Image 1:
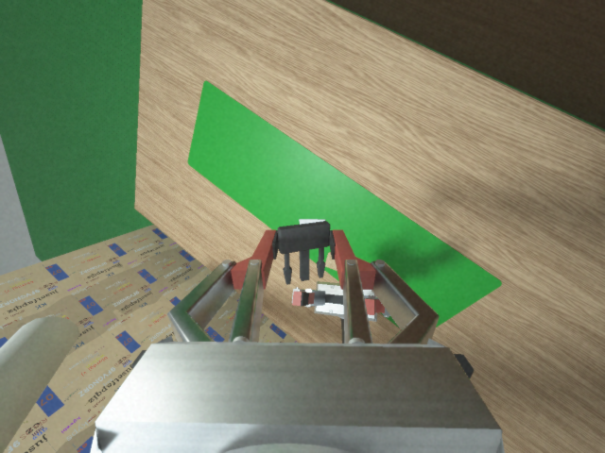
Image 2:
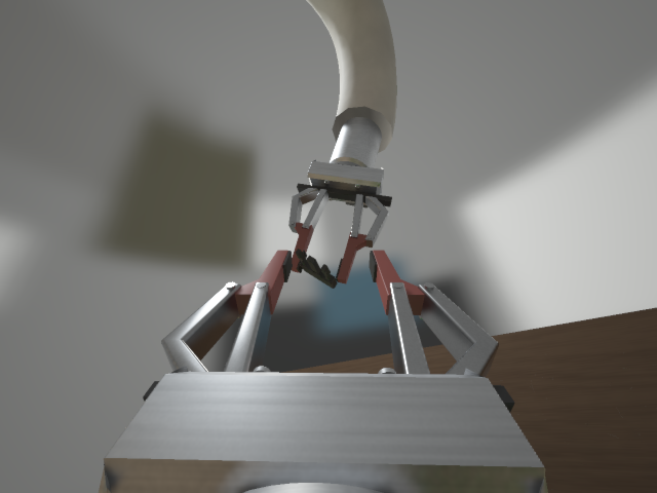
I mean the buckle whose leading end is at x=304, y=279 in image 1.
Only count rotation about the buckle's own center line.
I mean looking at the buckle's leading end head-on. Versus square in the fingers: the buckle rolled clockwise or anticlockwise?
clockwise
